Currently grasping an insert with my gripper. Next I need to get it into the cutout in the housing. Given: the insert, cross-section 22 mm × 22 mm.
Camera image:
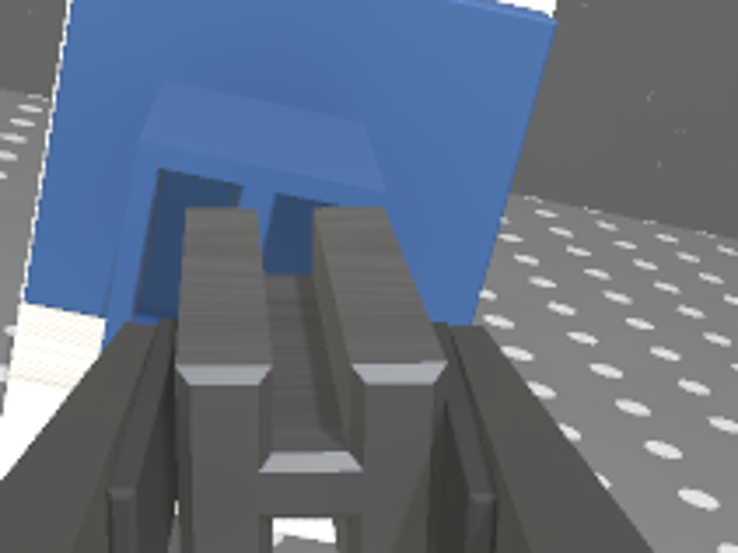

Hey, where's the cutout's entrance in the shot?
(238, 285)

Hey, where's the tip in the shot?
(284, 297)

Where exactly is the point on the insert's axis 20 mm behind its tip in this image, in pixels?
(293, 362)

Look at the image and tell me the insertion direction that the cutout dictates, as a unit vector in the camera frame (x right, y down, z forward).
[-0.01, -0.36, 0.93]

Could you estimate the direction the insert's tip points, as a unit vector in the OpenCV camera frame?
[-0.04, -0.38, 0.92]

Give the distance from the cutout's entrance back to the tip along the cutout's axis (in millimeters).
9.8 mm

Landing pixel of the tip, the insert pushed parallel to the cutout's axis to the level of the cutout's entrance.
(283, 272)

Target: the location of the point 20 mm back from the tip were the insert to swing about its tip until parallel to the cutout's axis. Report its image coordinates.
(286, 359)

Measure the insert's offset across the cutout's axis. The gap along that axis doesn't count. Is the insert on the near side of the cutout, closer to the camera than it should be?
Yes

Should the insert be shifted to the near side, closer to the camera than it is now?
No

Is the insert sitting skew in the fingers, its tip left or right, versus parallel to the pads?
left

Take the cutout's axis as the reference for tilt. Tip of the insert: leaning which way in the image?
Left

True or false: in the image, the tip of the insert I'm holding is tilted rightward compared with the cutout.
False

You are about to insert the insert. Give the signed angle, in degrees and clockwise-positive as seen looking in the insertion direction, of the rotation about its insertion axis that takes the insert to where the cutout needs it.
+12.2°

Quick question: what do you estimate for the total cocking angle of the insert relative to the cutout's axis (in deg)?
2.2 deg
